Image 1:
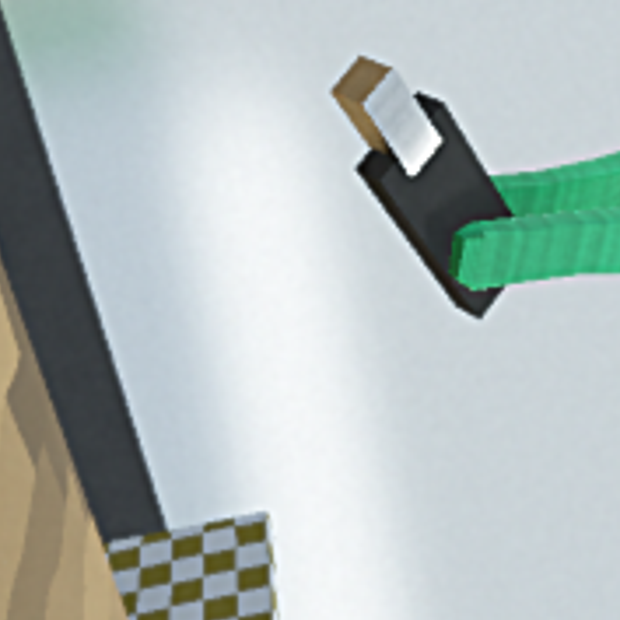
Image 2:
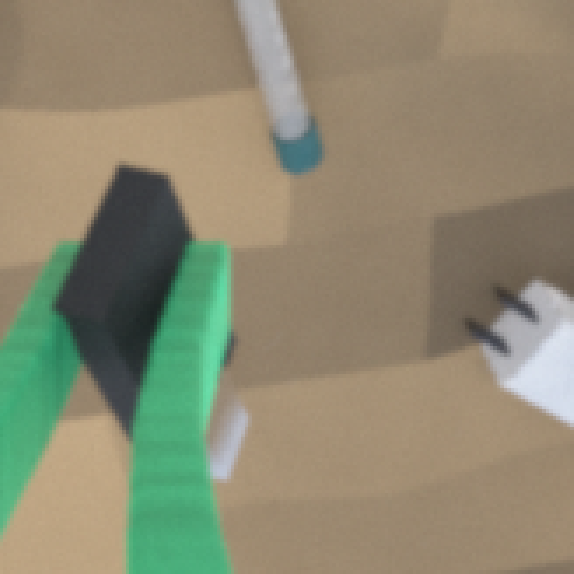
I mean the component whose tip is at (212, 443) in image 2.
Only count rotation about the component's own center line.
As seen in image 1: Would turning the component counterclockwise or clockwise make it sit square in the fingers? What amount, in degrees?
17° clockwise
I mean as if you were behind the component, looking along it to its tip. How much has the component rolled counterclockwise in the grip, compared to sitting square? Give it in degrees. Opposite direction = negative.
-17
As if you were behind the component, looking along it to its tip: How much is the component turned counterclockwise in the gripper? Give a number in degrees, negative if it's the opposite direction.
-17
